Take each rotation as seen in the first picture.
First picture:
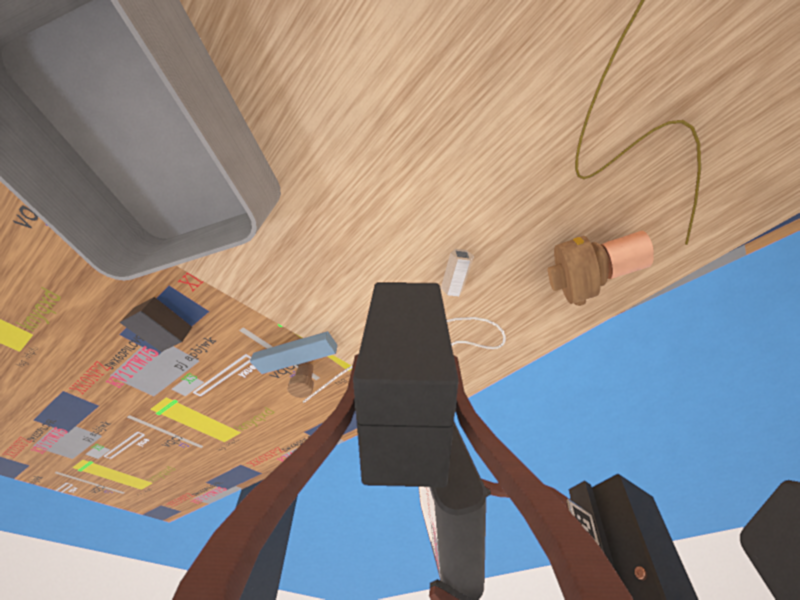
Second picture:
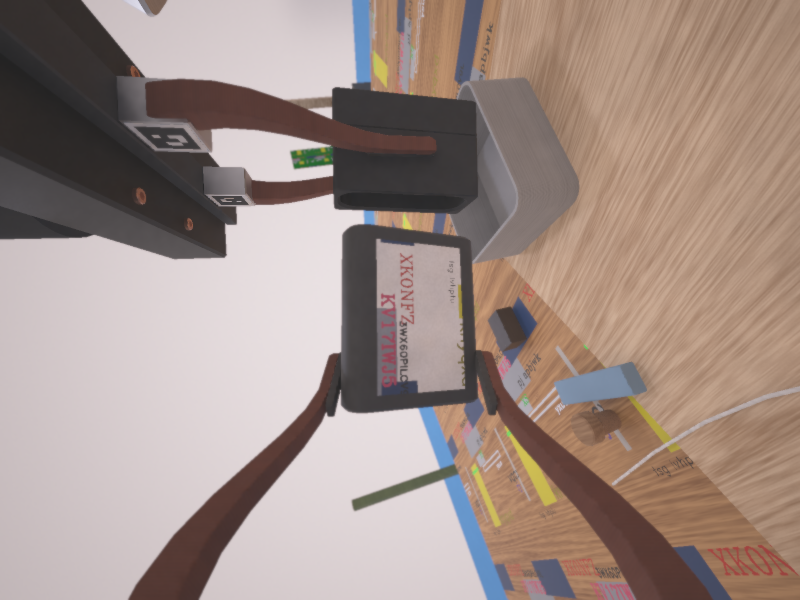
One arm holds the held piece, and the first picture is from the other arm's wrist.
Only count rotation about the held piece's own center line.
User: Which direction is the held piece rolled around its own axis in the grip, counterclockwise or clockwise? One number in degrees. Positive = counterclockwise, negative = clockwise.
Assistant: 25
